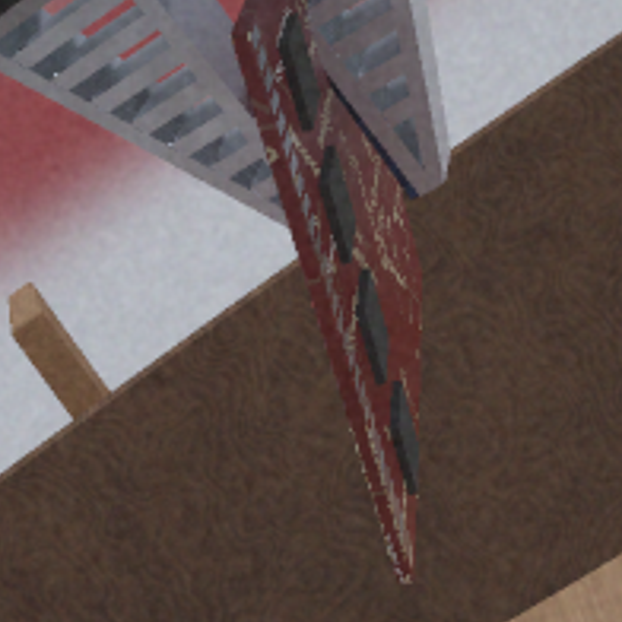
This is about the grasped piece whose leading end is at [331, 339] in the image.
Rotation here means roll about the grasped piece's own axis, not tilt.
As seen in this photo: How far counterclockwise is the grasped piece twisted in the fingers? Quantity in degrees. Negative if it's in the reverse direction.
-20
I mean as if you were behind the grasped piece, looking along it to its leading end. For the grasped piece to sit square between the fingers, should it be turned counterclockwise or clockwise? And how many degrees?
Clockwise, 20°
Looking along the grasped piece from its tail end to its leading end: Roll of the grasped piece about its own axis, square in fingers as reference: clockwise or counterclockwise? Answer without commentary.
Counterclockwise
